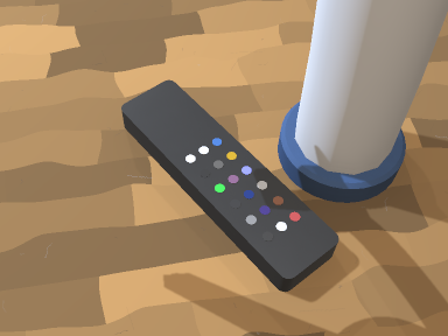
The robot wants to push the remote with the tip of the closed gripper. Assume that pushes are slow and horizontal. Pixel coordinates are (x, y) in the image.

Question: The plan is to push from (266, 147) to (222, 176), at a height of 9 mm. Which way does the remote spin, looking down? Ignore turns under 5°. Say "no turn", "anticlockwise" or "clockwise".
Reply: no turn
